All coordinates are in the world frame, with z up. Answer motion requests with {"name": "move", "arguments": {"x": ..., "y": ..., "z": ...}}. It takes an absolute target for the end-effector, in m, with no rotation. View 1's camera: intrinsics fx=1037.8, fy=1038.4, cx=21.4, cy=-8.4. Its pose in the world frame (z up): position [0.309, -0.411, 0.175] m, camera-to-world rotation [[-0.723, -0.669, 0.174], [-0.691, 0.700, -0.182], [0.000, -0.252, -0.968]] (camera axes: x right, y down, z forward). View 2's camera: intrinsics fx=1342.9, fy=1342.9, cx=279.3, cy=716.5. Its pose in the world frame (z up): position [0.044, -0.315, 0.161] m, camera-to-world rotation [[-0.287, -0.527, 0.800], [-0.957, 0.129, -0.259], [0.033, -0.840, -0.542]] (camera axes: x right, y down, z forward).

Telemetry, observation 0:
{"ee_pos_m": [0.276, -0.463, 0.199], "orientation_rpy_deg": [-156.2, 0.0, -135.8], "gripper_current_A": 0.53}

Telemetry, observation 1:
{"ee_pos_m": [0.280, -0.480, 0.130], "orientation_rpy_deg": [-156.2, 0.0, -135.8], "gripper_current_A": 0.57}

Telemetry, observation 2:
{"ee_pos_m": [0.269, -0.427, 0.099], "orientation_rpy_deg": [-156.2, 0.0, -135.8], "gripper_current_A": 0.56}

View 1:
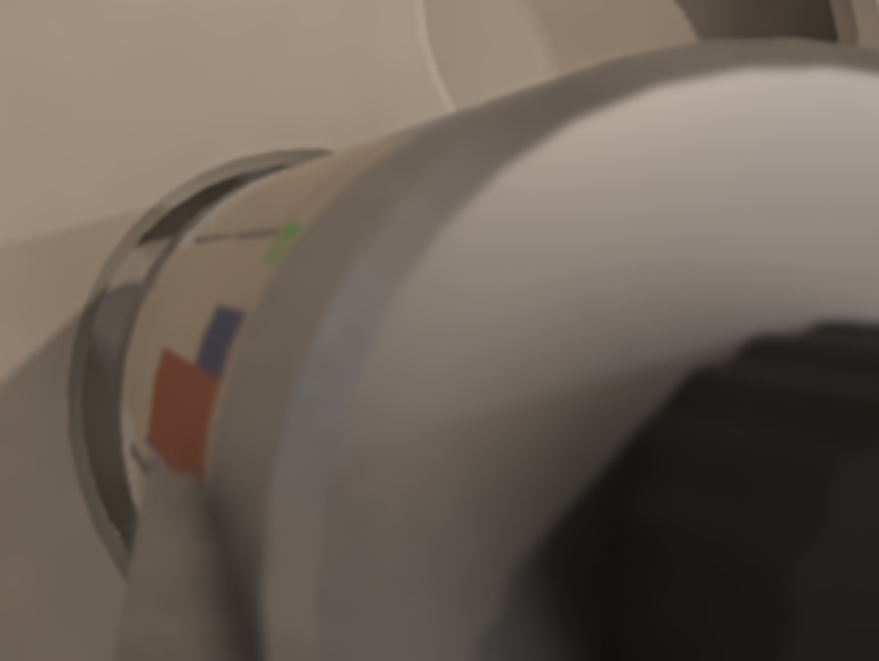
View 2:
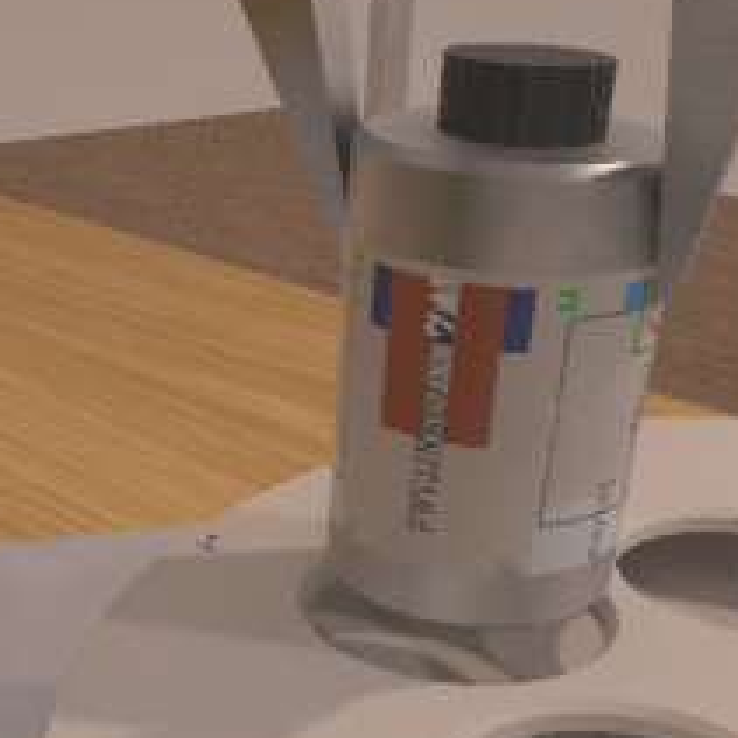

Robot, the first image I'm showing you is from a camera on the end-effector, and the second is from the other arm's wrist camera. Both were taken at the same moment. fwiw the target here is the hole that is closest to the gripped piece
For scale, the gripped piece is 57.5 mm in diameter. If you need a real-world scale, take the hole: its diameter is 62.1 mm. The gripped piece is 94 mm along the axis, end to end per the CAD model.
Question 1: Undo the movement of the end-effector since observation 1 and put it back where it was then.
{"name": "move", "arguments": {"x": 0.280, "y": -0.480, "z": 0.130}}
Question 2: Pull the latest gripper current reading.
0.56 A
